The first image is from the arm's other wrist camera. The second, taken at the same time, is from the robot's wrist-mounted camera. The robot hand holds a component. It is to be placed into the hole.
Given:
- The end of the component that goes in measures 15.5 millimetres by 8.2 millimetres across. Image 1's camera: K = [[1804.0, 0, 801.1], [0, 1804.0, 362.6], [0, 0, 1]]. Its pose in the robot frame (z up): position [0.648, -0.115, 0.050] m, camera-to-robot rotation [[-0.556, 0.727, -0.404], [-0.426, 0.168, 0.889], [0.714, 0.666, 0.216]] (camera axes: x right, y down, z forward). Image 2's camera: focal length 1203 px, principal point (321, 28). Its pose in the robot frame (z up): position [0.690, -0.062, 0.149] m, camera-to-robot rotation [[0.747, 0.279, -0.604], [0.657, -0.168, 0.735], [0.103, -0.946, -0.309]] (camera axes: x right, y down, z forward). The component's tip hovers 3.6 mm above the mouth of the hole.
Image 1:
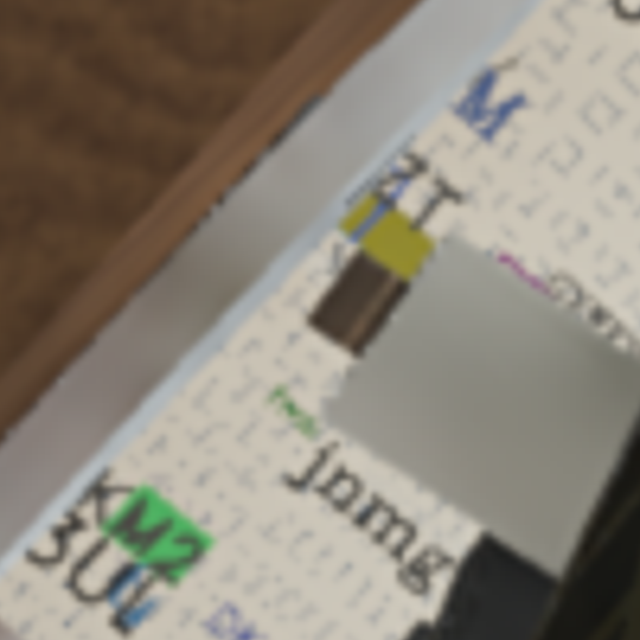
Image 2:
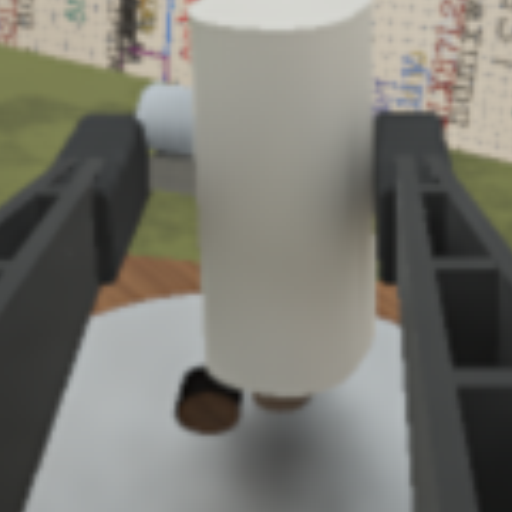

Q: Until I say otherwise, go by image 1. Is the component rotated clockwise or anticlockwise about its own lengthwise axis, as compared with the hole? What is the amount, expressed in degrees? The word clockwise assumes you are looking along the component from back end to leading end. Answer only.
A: 20° clockwise

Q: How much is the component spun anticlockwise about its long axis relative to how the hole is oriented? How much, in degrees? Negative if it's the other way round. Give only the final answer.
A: -20

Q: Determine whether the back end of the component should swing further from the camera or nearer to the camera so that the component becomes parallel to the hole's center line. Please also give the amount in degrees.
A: 1° further

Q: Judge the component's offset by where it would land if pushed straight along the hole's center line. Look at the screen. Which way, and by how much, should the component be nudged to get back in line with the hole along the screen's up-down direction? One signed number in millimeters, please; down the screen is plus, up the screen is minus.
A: -10.2 mm

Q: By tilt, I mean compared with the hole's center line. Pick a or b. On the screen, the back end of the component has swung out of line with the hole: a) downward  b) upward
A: b

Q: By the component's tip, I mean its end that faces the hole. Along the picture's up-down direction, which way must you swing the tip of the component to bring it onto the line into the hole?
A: Upward

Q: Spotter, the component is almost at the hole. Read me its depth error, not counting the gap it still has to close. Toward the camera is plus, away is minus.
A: -4.4 mm

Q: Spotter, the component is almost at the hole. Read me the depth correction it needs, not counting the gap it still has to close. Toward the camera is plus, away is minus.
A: +4.4 mm

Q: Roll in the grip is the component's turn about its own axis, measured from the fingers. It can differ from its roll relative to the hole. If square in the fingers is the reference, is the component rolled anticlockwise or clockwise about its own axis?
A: clockwise
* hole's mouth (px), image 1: (377, 173)
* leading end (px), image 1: (330, 284)
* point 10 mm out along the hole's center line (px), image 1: (460, 249)
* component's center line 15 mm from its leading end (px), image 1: (466, 376)
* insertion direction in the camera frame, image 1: [-0.71, -0.67, -0.22]
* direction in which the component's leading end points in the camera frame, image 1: [-0.79, -0.57, -0.22]
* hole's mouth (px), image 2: (209, 398)
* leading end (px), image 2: (291, 382)
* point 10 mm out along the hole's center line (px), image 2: (215, 336)
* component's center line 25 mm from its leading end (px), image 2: (287, 217)
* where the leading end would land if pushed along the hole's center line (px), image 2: (289, 405)
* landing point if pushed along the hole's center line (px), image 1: (300, 257)

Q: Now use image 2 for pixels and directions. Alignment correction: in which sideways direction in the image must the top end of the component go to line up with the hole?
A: Right

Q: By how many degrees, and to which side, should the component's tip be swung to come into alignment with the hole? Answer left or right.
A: 7 degrees, left
